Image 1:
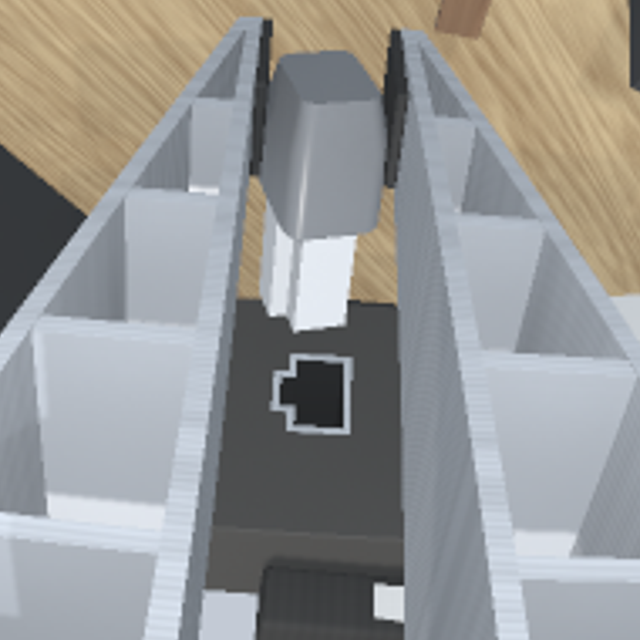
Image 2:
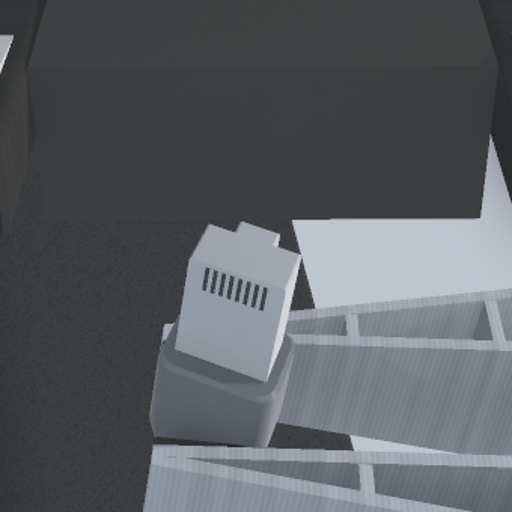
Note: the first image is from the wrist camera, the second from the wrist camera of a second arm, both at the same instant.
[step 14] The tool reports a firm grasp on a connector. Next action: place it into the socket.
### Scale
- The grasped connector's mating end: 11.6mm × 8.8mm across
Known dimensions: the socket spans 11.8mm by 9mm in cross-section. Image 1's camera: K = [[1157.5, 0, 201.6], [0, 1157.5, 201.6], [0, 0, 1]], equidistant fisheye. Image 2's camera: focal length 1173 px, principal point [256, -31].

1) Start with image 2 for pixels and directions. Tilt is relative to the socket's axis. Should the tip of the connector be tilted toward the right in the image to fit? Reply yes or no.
no
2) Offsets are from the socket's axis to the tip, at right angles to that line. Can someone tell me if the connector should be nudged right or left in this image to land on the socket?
It should be nudged left.
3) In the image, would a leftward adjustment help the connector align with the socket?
Yes
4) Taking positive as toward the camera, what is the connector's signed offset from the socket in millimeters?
-3 mm
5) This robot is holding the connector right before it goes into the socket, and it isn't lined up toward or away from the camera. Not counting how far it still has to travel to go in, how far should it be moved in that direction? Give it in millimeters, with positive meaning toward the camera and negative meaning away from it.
+3 mm
